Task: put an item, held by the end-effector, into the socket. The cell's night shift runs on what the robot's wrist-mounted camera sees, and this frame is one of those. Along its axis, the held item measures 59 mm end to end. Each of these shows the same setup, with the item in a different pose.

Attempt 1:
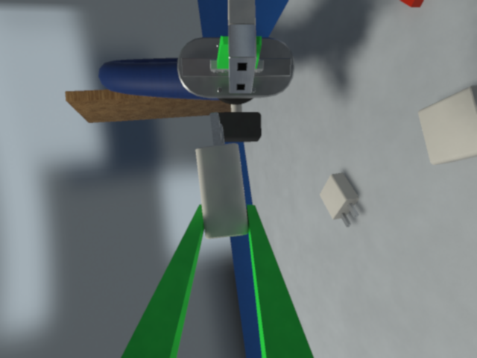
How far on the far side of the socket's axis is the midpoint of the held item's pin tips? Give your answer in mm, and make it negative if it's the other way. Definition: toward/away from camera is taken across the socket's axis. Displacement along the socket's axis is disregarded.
-7
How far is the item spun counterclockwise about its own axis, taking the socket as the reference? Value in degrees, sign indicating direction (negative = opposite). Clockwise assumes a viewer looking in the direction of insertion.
3
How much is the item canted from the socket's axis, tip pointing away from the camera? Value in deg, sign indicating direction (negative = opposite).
-6
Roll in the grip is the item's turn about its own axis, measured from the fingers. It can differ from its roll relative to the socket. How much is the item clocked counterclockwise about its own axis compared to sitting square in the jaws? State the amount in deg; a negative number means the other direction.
3
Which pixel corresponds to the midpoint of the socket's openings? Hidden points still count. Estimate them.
(241, 77)

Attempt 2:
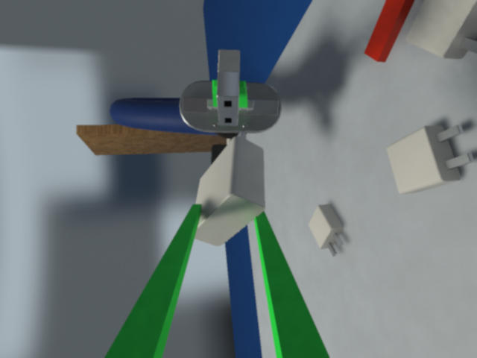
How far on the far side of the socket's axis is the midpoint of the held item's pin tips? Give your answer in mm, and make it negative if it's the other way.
-7
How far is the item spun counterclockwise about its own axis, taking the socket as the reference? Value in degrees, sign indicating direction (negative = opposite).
-30
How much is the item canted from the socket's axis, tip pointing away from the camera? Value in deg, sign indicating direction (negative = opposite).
25
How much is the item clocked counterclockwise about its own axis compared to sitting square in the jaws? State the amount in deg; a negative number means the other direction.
-31
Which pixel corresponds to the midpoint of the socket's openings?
(228, 112)

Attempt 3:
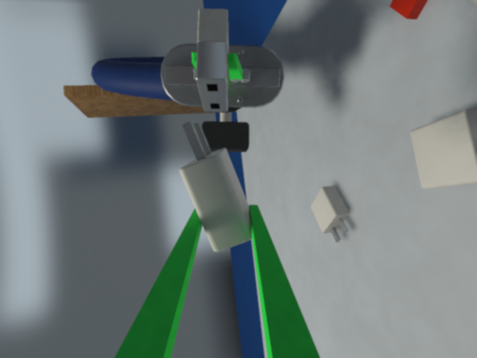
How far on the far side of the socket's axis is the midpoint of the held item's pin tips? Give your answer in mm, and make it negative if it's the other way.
-5
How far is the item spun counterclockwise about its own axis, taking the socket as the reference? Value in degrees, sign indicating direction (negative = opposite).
6
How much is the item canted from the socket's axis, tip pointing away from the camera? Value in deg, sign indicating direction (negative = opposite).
-16
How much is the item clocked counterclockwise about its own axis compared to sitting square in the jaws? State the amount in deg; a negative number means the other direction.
2
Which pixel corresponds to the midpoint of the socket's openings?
(213, 97)

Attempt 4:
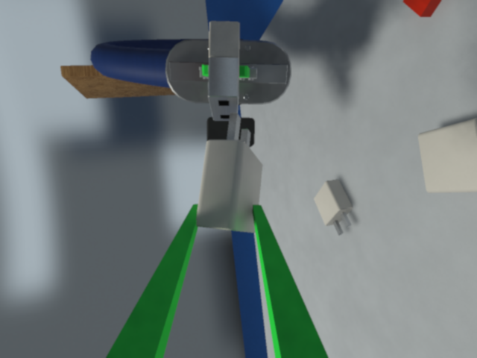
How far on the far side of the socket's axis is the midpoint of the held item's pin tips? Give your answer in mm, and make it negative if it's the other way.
8
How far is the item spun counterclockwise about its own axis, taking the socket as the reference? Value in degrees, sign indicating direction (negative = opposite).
18
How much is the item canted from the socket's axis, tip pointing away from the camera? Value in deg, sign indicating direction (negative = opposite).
6
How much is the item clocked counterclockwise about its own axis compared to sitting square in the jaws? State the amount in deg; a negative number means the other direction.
18
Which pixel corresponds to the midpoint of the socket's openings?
(224, 110)

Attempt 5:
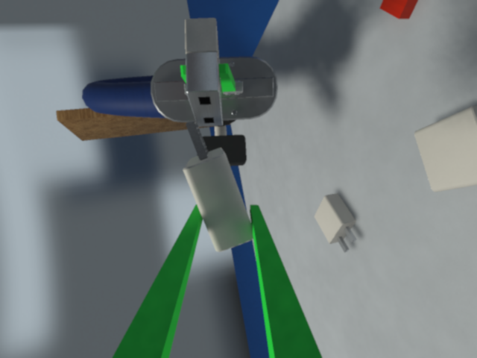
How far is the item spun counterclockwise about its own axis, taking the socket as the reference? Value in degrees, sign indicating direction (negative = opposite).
0
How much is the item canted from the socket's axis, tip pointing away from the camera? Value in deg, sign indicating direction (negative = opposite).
-21
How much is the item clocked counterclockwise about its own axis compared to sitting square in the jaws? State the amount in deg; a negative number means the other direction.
-5
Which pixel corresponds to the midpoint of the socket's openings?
(207, 111)

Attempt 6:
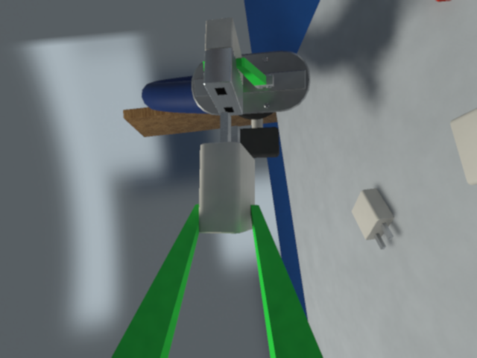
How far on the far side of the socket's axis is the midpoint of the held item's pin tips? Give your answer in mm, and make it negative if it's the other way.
-1
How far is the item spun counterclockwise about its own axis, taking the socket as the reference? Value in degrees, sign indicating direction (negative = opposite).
3
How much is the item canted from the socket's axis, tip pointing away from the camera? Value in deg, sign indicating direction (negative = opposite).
-4
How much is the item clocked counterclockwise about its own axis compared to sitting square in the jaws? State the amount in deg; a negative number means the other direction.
14
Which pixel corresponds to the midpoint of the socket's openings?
(225, 101)

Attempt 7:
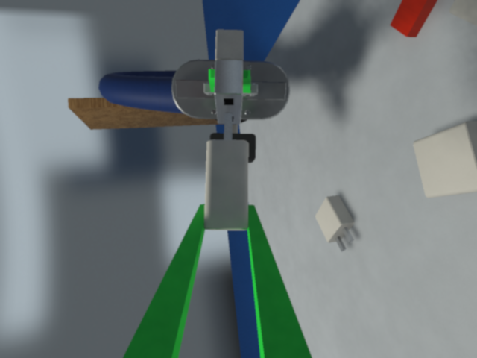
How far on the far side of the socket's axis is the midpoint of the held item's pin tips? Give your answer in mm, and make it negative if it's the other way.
0
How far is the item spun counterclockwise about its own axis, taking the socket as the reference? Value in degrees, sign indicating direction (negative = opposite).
0
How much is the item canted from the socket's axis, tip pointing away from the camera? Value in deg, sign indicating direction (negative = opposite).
0
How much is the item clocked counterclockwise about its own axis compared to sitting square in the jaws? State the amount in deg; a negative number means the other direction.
0
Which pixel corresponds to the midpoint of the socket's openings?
(228, 111)

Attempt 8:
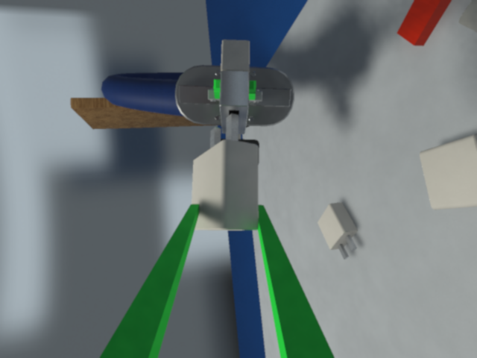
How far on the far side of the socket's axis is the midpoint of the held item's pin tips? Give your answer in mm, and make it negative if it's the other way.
1
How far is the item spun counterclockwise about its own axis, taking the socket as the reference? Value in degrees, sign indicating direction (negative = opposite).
-27
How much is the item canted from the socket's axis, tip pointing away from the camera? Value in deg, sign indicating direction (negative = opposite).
0
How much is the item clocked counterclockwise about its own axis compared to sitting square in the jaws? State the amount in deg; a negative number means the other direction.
-27
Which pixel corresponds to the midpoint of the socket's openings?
(233, 121)
